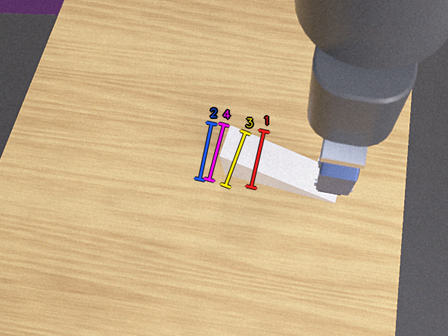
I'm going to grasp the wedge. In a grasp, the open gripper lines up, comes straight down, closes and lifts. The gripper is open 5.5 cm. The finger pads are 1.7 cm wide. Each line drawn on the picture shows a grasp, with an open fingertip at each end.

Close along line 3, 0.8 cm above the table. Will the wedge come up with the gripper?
Yes.
